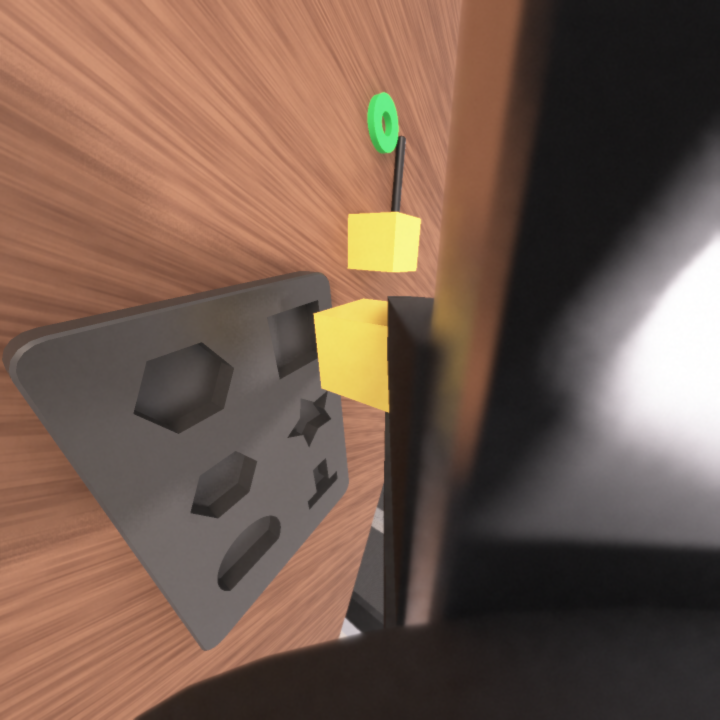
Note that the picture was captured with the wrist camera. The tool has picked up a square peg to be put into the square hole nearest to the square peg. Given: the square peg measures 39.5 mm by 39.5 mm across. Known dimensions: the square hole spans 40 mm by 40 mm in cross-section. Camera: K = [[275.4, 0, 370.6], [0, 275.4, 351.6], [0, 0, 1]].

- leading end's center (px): [343, 341]
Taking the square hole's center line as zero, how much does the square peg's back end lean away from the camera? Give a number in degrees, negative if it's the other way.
-0.9
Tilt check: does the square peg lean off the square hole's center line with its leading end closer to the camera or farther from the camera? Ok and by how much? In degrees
farther, 0.9°
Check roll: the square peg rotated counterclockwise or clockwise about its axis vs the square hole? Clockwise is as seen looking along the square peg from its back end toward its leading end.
clockwise
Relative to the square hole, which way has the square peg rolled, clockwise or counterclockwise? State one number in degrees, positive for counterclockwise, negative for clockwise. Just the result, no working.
-3.3
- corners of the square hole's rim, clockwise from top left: [266, 317], [318, 299], [324, 354], [279, 379]
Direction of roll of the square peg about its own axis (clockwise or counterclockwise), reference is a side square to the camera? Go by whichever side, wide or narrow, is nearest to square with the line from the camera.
counterclockwise
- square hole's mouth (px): [299, 338]
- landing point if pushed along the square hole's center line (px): [295, 328]
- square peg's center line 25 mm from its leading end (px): [382, 349]
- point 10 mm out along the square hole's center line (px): [310, 341]
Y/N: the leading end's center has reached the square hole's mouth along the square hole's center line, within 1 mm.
no
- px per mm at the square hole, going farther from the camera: 1.2
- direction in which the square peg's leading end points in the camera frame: [-0.83, -0.20, 0.53]
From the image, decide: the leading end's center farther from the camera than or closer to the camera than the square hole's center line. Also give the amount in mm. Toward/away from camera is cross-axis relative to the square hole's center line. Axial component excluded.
closer, 5.2 mm
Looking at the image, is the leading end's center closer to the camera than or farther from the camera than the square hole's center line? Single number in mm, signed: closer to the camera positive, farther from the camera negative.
5.2
